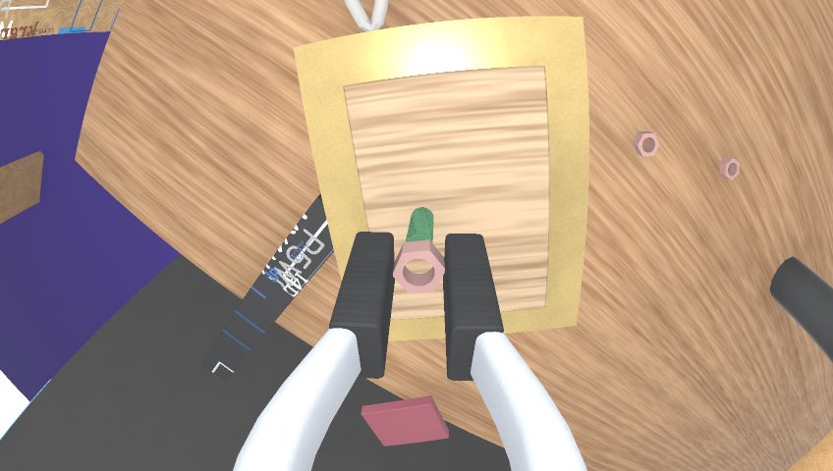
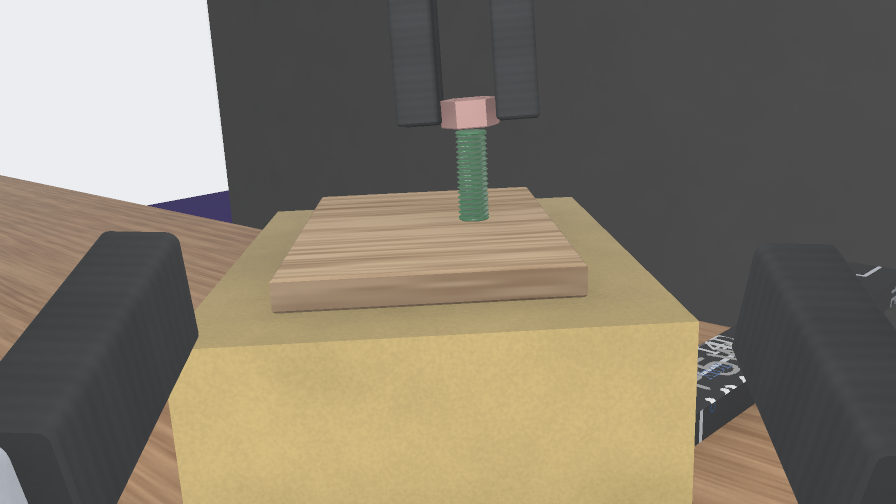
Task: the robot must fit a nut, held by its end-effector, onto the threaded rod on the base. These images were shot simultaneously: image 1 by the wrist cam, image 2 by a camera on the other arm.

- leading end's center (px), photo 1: [419, 260]
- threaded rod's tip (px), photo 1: [418, 247]
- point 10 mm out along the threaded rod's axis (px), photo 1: [416, 264]
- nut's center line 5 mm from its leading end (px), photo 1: [418, 269]
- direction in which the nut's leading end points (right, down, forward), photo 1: [0.04, -0.43, 0.90]
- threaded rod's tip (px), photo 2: [470, 130]
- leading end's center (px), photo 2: [470, 126]
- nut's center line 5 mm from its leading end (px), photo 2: [469, 106]
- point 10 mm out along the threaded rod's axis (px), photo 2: [469, 89]
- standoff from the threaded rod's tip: 0.8 mm
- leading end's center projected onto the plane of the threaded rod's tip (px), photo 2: [470, 129]
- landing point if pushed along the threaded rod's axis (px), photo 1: [419, 259]

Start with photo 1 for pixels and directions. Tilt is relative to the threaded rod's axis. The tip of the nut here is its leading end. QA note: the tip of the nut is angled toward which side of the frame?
Left

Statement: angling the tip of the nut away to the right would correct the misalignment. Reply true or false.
true

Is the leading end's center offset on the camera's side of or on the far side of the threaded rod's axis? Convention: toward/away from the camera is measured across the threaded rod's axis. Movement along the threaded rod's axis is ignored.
far side

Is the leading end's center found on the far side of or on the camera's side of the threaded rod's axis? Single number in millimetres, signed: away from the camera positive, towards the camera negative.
3.9

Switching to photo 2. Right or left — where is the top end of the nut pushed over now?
It is pushed over to the left.

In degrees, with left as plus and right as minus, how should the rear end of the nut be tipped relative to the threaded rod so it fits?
-2°
